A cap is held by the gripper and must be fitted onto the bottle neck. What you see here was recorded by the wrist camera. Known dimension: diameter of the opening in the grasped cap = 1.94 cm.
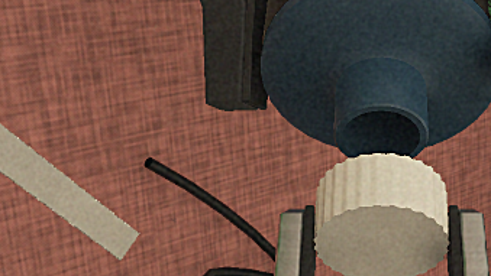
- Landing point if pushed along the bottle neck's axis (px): [381, 137]
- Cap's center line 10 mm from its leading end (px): [381, 238]
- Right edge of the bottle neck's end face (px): [428, 137]
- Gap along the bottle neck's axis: 14.5 mm
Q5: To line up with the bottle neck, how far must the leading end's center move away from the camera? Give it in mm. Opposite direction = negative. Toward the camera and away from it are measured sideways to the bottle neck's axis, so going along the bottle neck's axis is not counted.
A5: -0.1
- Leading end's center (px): [381, 195]
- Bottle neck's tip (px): [381, 137]
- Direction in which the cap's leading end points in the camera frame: [0.00, -0.79, 0.61]
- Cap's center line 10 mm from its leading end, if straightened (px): [381, 238]
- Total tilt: 0°
